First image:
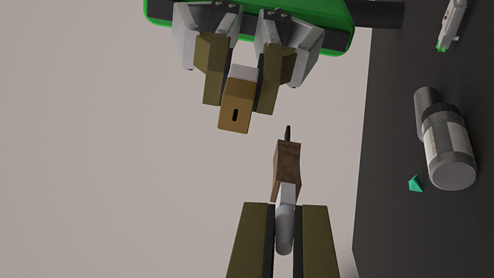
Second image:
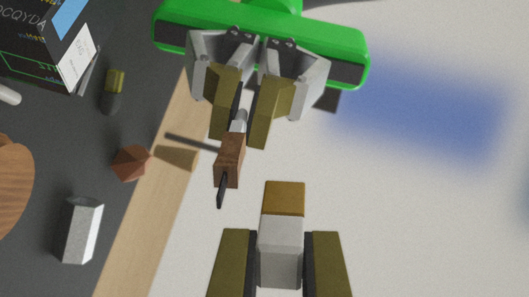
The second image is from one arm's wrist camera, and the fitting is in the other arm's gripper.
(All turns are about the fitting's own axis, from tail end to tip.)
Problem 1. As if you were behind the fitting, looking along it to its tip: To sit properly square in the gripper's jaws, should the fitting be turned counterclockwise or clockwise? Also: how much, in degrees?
Counterclockwise, 10°
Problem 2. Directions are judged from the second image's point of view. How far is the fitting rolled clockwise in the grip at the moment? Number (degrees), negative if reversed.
-10
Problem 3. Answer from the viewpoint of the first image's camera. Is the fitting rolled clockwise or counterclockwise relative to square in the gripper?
Clockwise
